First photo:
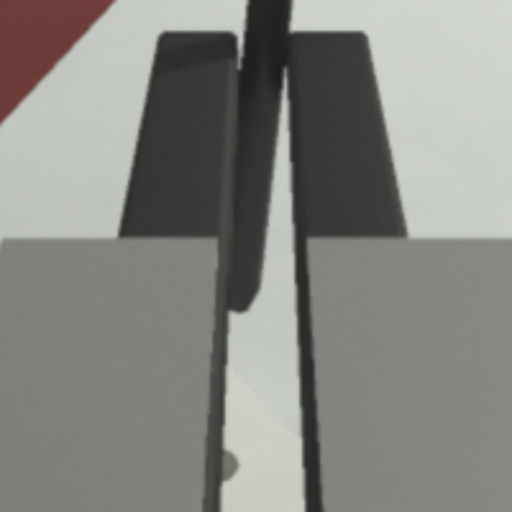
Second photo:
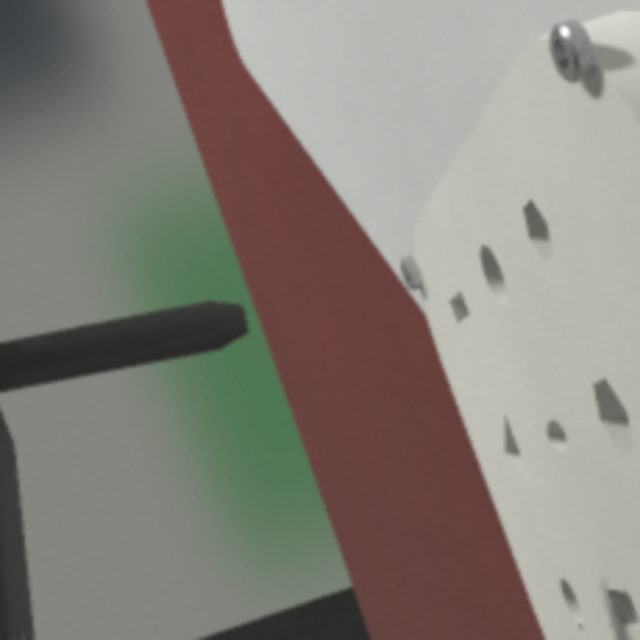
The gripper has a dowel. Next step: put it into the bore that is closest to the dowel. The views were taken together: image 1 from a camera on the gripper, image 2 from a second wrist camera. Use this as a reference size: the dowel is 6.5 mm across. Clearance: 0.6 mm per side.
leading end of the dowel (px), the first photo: (237, 306)
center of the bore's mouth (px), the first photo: (215, 464)
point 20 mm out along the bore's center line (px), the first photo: (216, 363)
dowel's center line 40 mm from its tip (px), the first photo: (263, 64)
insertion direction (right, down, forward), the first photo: [-0.02, 0.94, 0.35]
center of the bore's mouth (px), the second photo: (493, 274)
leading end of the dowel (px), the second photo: (245, 318)
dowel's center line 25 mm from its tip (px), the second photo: (51, 357)
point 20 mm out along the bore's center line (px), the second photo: (331, 321)
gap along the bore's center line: 29.9 mm
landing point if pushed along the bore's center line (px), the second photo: (485, 249)
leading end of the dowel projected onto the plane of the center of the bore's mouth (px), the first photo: (234, 460)

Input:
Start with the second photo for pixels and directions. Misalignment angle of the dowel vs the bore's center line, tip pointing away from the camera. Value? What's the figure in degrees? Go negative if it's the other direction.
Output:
-1
